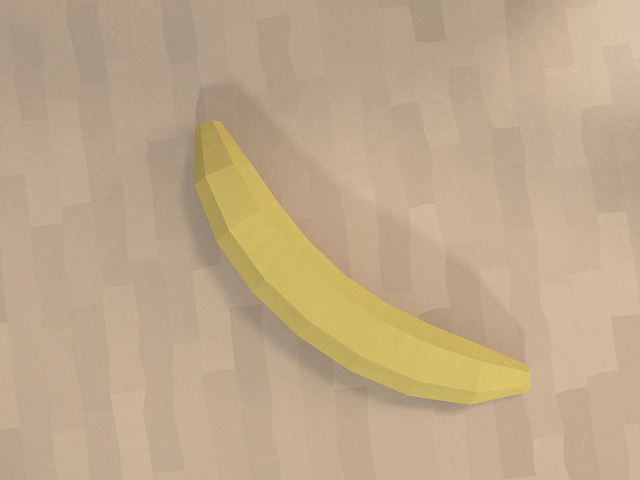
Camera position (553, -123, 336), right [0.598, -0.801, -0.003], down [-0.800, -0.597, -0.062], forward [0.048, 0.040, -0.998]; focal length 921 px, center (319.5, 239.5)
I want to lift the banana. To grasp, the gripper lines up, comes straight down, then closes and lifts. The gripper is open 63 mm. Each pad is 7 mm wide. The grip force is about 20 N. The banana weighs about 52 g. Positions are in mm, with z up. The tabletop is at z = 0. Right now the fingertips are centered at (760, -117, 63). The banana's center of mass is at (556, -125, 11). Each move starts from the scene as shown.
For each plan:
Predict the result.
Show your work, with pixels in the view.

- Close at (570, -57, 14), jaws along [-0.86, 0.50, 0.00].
Open fingertips: (119, 180) and (284, 110)
Their height above the table: 14 mm
Way in: clear.
The fingers overlap it by 1 mm from their tips.
They meet a corner or a slope.
That's too steep for friction to hold.
Answer: It slips out as the fingers close.

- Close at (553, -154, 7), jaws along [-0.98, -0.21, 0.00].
Open fingertips: (357, 430) and (429, 267)
Their height above the table: 7 mm
Way in: clear.
The fingers overlap it by 16 mm from their tips.
Width at the pads: 26 mm
Once gripped, the pads press on it head-on.
Weight: about 52 g
Center of mass: (332, 292), 30 mm horizontally from the middle of where it's gripped
The pads can hold that.
Answer: It's held firmly, and lifts cleanly.
